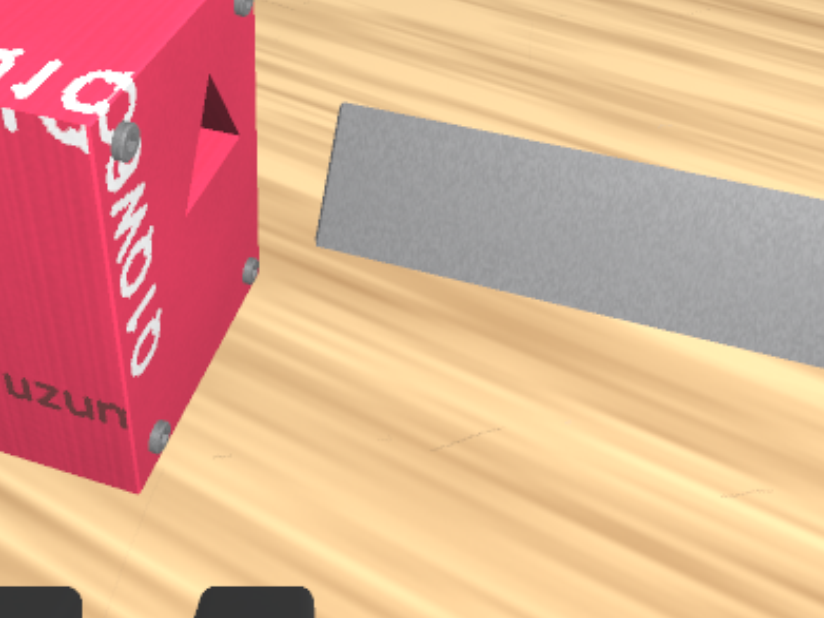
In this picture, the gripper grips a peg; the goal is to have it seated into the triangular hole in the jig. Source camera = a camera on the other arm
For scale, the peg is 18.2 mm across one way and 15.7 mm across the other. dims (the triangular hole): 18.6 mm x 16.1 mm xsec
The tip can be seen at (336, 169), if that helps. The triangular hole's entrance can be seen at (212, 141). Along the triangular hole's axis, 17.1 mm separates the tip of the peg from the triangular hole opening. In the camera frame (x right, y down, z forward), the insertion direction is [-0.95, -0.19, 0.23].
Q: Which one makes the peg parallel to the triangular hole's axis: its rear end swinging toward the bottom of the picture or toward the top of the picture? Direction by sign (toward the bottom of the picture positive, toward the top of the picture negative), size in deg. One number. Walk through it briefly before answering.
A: Tip at (336, 169)
50 mm back along its center line: (748, 260)
If it were straight, that would be at (749, 258)
The difference has a component of 2.1 px toward the bottom of the picture
At about 8.66 px/mm, that's 2.1 / 8.66 = 0.2 mm
Its rear end leans asin(0.2 / 50) = 0° that way
Answer: 0
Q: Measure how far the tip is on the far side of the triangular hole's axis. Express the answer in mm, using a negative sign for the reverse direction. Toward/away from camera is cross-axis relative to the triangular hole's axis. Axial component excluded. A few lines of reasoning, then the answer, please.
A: Tip at (336, 169), triangular hole at (212, 141)
Gap along the axis ≈ 17.1 mm
Pushed straight in, it lands at (212, 142)
Its miss has a component of 0.2 px to the far side
Scale that way ≈ 2.58 px/mm
Offset = 0.2 / 2.58 = 0.1 mm
Answer: 0.1
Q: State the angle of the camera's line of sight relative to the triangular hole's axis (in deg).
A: 70
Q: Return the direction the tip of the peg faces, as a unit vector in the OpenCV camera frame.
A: [-0.95, -0.20, 0.23]
